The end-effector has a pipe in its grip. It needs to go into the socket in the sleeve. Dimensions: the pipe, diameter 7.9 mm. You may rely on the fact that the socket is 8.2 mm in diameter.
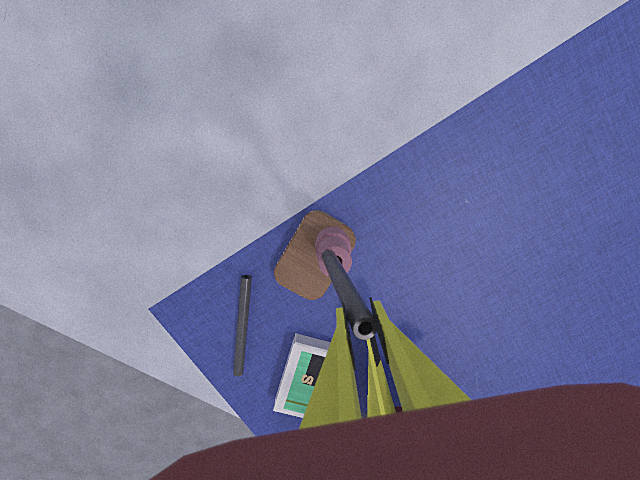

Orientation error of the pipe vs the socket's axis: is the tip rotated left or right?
Left
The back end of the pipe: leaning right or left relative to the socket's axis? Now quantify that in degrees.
6.6° right
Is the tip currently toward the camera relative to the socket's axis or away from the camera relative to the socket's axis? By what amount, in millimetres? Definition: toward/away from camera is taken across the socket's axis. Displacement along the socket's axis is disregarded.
4 mm toward
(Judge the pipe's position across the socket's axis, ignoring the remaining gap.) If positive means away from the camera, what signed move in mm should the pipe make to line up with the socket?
+4 mm
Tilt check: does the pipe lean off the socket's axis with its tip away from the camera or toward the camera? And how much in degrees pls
0.7° away
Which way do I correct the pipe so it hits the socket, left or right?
right
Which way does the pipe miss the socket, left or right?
left
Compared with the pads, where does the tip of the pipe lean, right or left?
Left
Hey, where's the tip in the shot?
(328, 256)
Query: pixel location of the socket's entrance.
(335, 262)
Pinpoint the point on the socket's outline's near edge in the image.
(334, 255)
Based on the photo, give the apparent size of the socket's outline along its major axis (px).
15
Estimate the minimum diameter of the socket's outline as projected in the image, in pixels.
14
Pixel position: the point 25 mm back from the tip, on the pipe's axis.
(335, 271)
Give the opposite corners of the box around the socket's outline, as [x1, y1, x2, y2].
[327, 255, 342, 269]
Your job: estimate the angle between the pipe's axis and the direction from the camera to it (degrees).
17.7
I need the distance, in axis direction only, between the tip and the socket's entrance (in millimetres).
1
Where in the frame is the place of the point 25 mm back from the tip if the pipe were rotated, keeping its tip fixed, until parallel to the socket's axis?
(329, 272)
